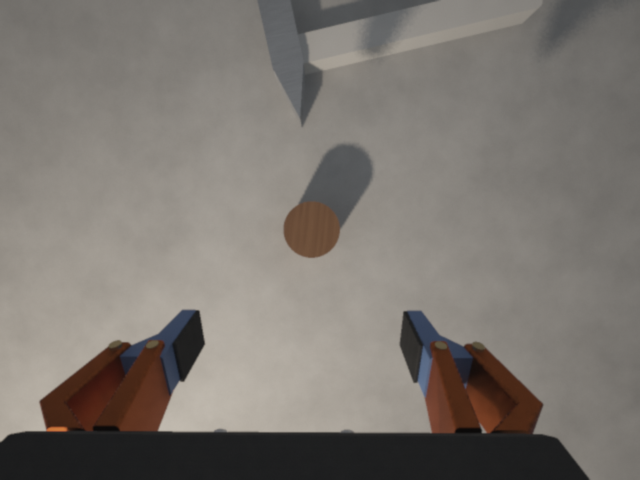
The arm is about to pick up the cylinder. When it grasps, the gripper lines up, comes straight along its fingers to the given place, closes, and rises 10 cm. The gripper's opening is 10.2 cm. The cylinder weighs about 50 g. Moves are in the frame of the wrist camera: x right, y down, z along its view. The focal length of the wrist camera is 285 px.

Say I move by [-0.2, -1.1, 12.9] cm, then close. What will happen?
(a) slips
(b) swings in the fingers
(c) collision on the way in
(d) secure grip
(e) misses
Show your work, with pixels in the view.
Open fingertips: [255, 275] and [360, 275]
Their height above the table: 2.0 cm
Way in: clear.
Between the pads: nothing. They close 1.1 cm to the side of it.
Answer: e

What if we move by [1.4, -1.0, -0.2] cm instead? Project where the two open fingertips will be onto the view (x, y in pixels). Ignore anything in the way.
[228, 308] and [429, 308]

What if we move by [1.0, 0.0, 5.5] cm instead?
[248, 303] and [392, 303]

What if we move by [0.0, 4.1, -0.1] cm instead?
[202, 407] and [401, 408]

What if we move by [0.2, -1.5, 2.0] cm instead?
[220, 291] and [394, 292]

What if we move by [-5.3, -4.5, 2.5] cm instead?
[131, 240] and [300, 240]

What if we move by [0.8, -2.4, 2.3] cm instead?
[232, 275] and [403, 275]

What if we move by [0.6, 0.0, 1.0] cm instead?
[220, 322] and [406, 322]

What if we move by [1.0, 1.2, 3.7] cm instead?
[242, 328] and [401, 328]
